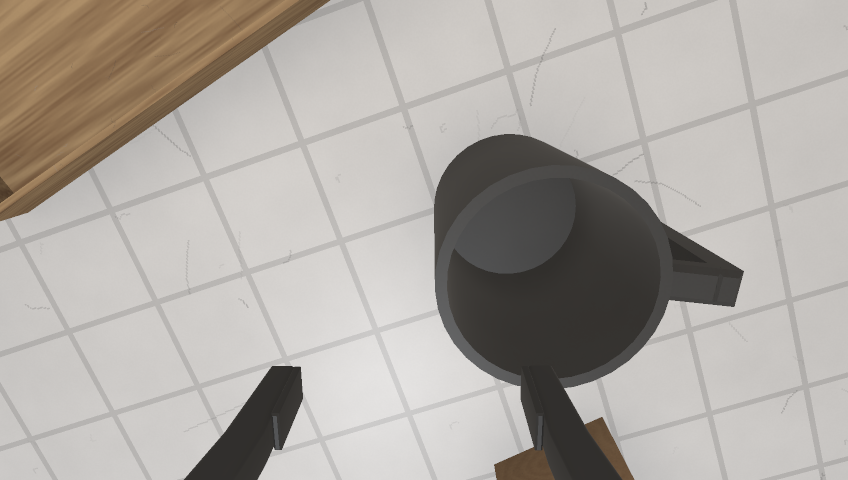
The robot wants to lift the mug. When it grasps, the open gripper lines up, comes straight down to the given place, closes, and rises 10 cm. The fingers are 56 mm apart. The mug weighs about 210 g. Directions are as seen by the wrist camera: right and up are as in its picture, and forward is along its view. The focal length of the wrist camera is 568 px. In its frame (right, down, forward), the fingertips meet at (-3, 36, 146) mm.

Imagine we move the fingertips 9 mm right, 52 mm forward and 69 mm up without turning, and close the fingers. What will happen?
A finger hits the mug on the way in.

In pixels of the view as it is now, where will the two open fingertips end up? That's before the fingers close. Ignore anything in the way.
(360, 146) and (521, 144)

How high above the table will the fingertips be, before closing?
59 mm
